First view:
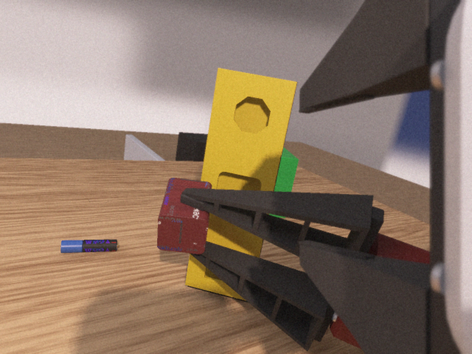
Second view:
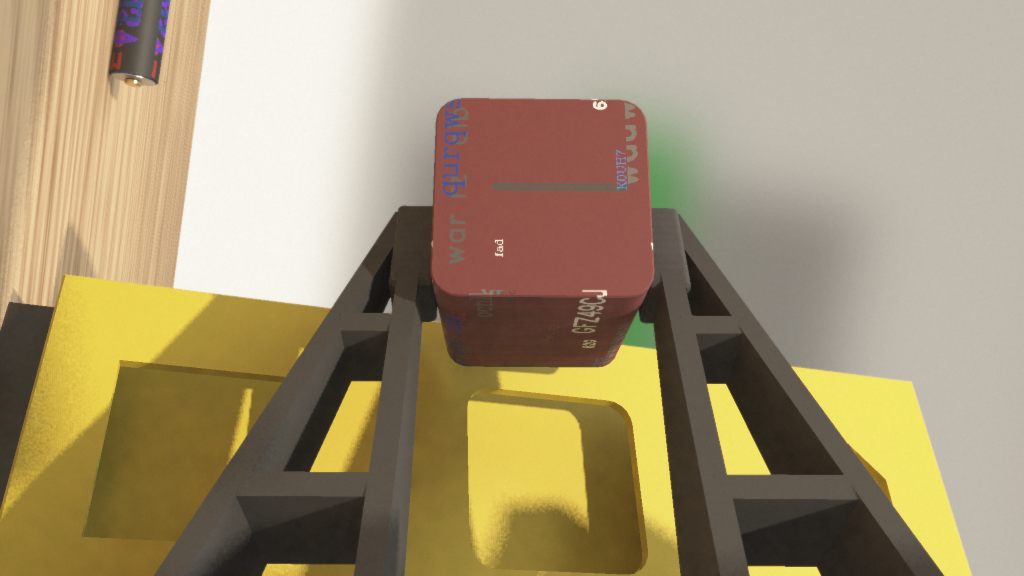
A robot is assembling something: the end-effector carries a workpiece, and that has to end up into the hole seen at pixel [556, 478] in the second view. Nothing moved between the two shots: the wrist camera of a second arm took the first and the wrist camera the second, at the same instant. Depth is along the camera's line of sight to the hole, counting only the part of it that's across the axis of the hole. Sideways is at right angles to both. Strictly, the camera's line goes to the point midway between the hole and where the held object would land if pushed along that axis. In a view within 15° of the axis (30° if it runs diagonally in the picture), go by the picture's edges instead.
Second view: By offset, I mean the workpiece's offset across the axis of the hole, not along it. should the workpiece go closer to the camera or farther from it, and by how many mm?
closer to the camera, 21.2 mm
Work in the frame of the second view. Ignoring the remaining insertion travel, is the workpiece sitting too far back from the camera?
Yes.
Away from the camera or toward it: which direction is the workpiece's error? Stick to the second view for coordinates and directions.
Away from the camera.
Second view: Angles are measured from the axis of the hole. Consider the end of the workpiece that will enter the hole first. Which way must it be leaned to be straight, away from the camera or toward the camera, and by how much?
Toward the camera, 21°
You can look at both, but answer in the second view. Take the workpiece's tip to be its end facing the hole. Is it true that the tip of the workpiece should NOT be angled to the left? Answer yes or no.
no
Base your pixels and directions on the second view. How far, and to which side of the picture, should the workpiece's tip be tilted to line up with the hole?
6° to the left
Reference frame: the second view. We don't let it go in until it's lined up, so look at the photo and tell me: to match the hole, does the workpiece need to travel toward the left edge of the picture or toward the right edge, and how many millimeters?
Toward the right edge, 23.3 mm
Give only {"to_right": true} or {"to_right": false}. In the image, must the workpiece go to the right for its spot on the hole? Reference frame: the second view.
{"to_right": true}
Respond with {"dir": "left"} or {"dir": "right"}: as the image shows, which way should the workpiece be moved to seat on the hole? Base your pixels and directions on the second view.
{"dir": "right"}
